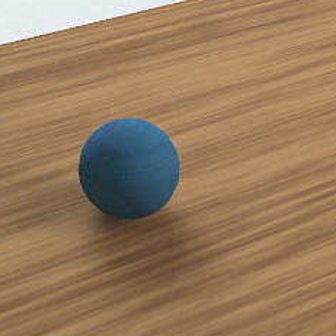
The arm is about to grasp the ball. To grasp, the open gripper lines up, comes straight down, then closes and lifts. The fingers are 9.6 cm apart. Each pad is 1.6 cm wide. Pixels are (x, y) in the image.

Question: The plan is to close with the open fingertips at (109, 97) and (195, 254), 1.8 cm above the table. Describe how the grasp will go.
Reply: It's held firmly, and lifts cleanly.
